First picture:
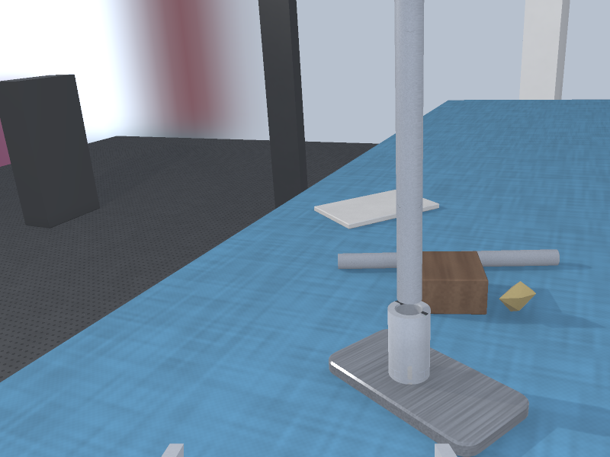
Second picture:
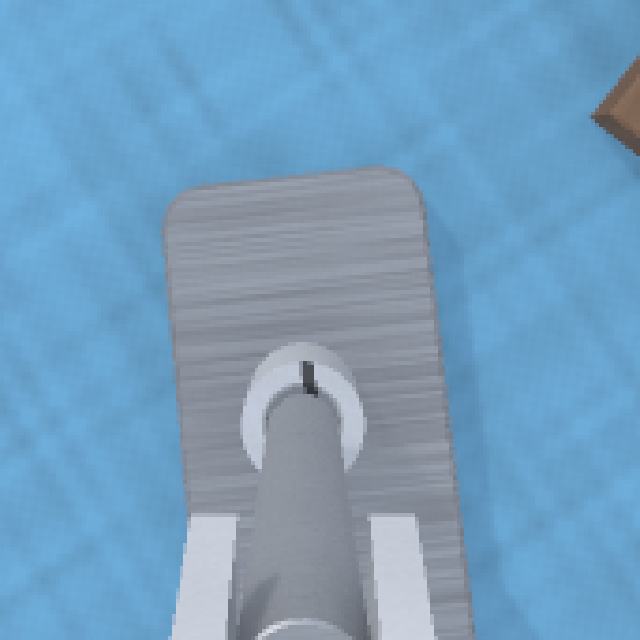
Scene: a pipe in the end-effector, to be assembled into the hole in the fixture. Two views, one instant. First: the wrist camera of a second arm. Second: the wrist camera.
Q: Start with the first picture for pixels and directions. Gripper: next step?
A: It's lined up and straight, so guide it straight in.
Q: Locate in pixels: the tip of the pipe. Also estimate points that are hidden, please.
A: (409, 298)
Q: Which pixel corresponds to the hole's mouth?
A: (409, 308)
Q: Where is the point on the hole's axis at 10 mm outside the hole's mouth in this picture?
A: (409, 285)
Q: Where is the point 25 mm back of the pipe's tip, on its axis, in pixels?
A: (409, 239)
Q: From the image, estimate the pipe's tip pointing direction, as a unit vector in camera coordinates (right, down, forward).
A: [0.06, 0.94, 0.33]
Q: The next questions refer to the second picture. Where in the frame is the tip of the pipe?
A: (302, 431)
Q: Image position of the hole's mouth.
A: (302, 425)
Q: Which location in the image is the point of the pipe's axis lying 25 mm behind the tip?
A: (302, 459)
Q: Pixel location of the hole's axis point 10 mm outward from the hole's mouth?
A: (302, 435)
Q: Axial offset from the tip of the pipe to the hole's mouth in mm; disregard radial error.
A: 4.5 mm
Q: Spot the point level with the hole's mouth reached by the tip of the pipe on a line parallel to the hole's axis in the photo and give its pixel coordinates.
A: (302, 427)
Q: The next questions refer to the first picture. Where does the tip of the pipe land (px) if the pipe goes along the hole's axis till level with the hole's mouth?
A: (409, 308)
